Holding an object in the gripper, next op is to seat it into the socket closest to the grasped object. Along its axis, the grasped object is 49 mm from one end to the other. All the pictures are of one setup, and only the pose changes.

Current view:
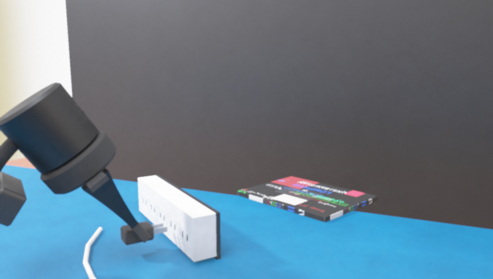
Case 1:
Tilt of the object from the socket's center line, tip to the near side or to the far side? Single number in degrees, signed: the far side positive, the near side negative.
0
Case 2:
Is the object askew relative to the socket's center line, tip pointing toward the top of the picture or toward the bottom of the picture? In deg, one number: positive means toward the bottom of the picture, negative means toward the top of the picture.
0
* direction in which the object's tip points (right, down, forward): [0.86, -0.08, 0.51]

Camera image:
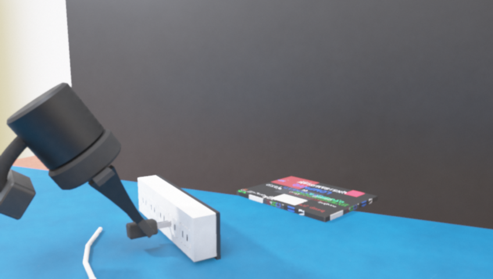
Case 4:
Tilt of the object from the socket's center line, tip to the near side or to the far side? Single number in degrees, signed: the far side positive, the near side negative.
-5
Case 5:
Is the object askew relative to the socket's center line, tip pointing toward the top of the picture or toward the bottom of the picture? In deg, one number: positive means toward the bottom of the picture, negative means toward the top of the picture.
0
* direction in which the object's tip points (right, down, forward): [0.89, -0.11, 0.44]

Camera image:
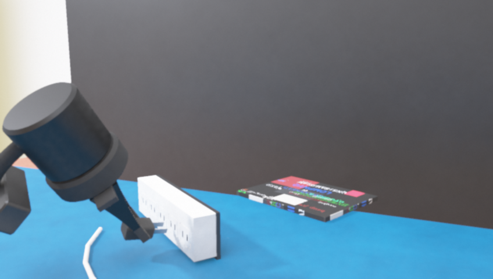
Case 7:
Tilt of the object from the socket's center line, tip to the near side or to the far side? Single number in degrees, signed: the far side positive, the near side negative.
5
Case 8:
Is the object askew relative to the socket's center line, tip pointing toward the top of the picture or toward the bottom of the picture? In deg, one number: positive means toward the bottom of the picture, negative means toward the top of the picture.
8
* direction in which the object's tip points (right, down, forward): [0.83, 0.07, 0.55]

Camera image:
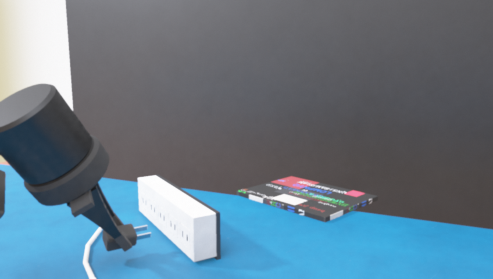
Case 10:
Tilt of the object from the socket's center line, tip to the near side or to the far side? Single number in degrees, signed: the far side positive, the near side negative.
1
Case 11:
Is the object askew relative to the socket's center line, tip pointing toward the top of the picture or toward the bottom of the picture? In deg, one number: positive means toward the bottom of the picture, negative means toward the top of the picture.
0
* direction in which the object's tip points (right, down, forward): [0.85, -0.09, 0.52]

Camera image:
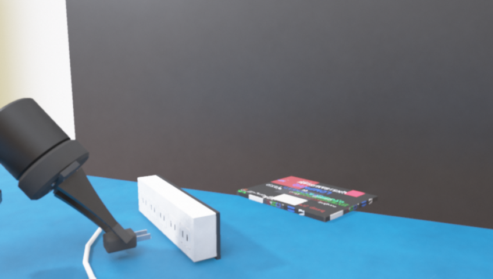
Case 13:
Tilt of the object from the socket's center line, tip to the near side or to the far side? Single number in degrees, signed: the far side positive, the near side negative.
0
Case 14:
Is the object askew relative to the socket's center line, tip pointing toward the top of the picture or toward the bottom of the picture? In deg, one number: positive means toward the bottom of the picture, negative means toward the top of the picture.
0
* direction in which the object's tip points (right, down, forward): [0.85, -0.09, 0.51]

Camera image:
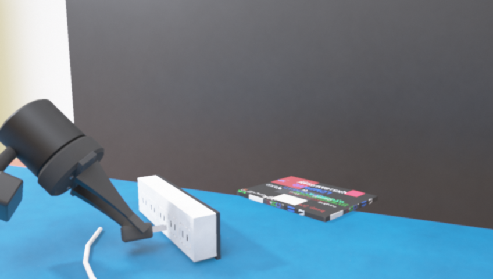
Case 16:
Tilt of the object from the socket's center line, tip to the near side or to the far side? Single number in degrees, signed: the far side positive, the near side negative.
-5
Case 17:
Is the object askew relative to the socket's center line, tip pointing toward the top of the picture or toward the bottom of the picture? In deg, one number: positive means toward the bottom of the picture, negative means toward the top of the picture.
2
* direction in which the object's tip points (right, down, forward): [0.90, -0.08, 0.43]

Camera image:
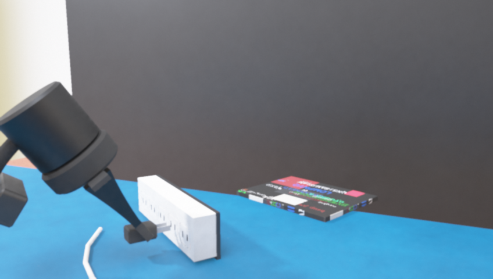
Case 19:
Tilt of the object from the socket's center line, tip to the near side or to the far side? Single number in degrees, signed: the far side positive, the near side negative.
0
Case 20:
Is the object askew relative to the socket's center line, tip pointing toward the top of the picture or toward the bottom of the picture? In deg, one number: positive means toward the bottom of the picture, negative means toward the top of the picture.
0
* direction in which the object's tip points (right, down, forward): [0.86, -0.08, 0.51]

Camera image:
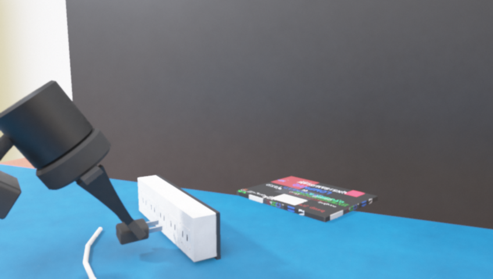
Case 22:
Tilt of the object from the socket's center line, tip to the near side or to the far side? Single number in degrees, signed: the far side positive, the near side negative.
-1
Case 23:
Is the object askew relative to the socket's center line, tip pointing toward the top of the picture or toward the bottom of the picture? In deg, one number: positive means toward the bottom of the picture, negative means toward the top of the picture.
-2
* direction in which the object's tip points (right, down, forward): [0.85, -0.11, 0.51]
